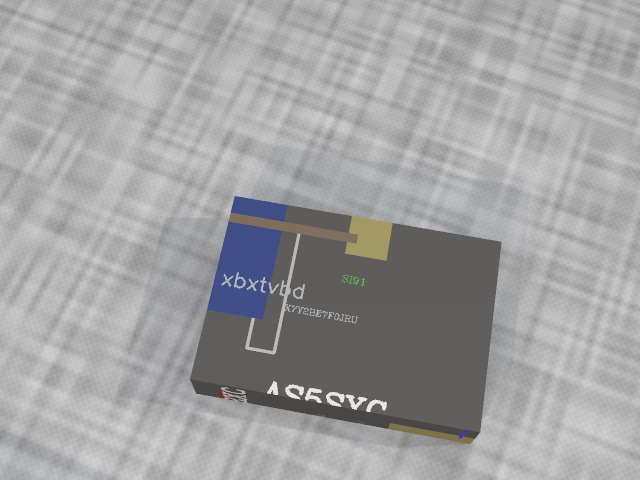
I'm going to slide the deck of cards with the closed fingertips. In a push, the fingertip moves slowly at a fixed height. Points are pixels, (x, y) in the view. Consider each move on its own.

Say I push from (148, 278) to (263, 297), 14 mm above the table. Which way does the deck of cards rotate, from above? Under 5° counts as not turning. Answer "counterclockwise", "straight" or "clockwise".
straight

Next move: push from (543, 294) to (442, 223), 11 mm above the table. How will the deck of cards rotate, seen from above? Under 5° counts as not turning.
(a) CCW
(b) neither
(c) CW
a

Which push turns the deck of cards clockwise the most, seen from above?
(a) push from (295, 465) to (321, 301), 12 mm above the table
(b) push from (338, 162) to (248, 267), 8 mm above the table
(a)

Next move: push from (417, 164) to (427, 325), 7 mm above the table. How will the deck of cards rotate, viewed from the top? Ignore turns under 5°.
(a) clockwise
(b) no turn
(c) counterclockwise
a

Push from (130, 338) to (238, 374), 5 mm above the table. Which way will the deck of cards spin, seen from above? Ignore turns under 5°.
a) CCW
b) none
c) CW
a

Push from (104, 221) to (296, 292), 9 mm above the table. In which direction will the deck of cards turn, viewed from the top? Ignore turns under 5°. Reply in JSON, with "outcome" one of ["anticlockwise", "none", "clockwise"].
{"outcome": "none"}
